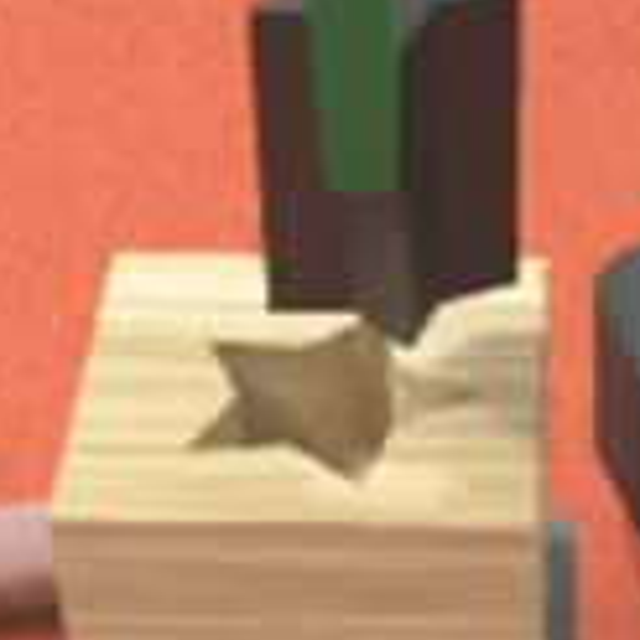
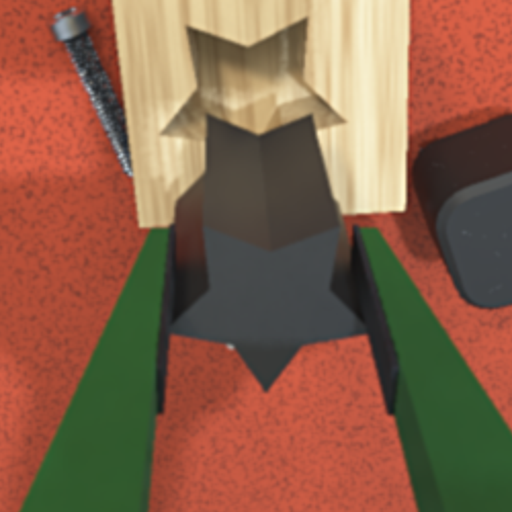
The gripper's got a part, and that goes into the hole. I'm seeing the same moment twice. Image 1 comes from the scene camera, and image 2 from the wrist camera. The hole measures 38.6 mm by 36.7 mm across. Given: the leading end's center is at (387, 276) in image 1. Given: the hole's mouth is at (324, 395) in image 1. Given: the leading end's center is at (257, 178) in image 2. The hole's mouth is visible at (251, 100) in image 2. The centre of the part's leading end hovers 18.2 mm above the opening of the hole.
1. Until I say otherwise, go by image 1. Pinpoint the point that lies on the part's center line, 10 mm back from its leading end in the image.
(385, 208)
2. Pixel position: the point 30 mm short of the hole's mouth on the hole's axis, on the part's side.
(309, 193)
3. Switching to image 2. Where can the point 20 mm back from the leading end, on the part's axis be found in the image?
(262, 232)
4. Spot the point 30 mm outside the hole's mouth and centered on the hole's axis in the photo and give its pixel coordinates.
(258, 161)
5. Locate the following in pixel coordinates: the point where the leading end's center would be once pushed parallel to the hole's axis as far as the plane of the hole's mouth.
(253, 140)
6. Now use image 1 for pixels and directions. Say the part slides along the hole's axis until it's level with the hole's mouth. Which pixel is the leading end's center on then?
(393, 396)
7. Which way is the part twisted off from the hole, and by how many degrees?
Clockwise, 4°
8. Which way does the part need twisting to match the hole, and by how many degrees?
Counterclockwise, 4°
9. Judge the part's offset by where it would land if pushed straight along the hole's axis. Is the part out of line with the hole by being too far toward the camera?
Yes
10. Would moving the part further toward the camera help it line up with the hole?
No
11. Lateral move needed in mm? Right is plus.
-8.6 mm
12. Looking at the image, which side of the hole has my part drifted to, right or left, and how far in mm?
Right, 8.6 mm
